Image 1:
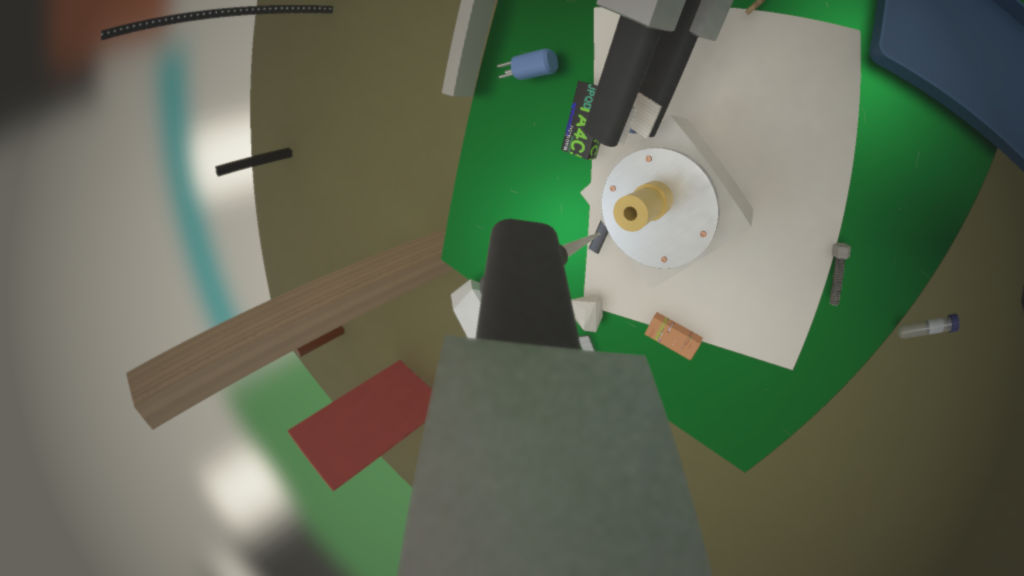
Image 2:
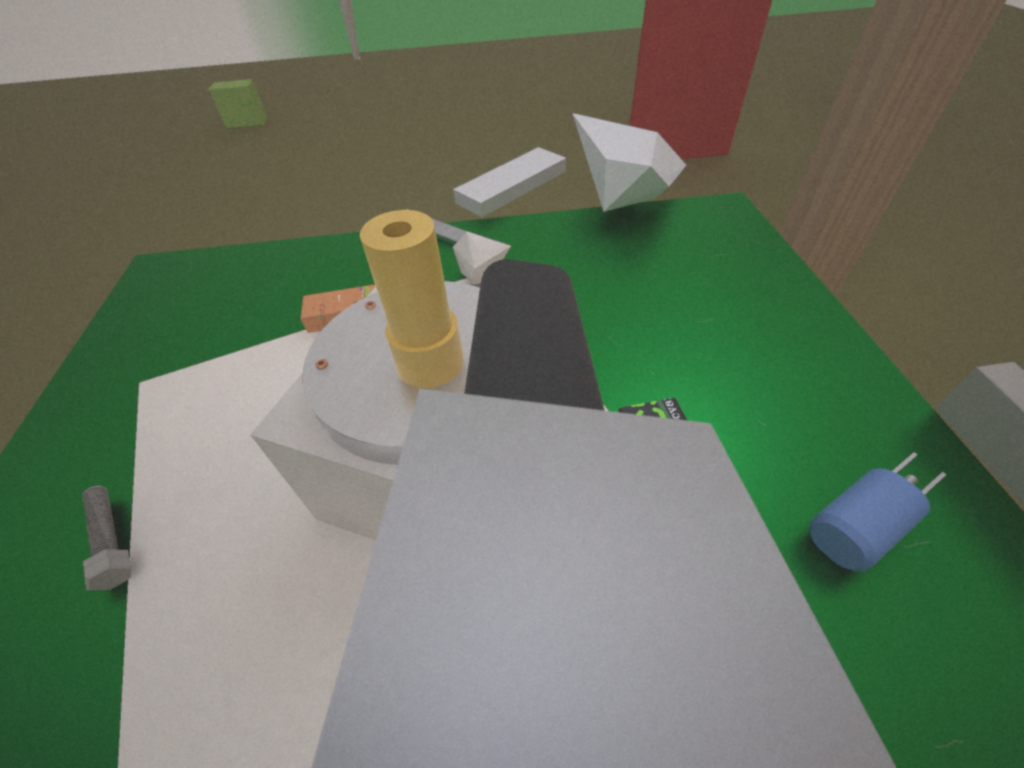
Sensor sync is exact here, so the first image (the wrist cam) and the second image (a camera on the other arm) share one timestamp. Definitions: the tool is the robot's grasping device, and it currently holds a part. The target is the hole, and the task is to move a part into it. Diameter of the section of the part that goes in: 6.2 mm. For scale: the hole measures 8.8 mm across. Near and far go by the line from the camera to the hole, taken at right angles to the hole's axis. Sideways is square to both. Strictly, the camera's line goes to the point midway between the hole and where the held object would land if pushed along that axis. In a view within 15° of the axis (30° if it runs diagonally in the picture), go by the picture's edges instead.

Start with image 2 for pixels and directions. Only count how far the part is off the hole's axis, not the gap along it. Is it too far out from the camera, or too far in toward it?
Too far out from the camera, 1.5 mm.

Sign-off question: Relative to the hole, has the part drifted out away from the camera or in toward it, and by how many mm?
Out away from the camera, 1.5 mm
